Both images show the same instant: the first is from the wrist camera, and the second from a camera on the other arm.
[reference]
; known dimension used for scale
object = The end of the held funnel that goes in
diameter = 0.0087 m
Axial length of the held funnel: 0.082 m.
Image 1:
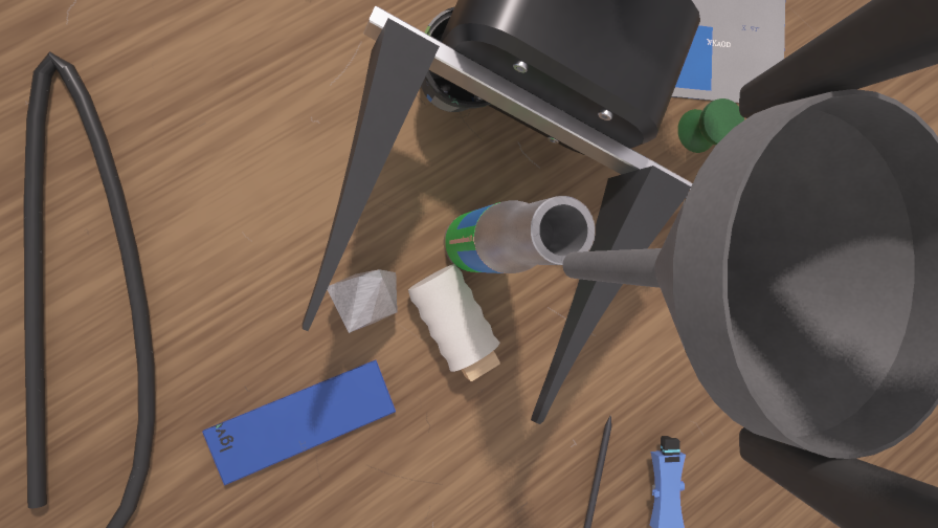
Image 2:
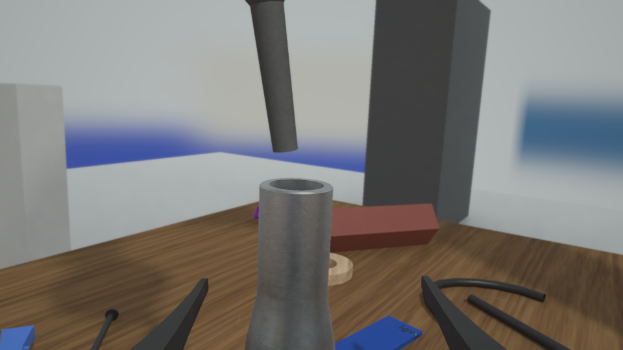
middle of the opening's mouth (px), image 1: x=563, y=230
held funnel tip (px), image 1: x=574, y=265
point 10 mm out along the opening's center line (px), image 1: x=578, y=228
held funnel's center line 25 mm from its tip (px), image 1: x=632, y=267
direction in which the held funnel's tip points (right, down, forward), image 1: [-0.39, -0.02, 0.92]
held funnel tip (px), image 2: x=285, y=150
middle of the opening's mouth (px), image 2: x=296, y=184
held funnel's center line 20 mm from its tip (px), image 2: x=276, y=76
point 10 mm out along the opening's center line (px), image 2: x=298, y=146
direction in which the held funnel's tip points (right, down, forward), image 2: [0.11, 0.97, 0.22]
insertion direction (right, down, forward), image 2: [-0.04, 0.98, 0.17]
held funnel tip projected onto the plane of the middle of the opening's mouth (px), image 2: x=284, y=177
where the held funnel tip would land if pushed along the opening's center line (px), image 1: x=563, y=265
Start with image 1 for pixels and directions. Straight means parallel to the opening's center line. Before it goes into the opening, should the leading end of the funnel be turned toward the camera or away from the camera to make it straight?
away
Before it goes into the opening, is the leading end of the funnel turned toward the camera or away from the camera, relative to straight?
toward
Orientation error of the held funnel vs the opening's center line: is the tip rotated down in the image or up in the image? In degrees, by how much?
2° up
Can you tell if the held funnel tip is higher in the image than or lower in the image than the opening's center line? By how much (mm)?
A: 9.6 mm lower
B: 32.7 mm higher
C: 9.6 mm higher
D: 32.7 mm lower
A
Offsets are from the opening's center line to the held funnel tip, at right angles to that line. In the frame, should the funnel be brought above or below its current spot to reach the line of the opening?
Above
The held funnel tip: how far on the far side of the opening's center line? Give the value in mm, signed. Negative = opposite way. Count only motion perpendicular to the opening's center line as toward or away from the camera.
-0.9
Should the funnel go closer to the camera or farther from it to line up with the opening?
Farther
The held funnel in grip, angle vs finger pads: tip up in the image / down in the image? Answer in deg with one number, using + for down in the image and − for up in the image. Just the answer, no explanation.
-1
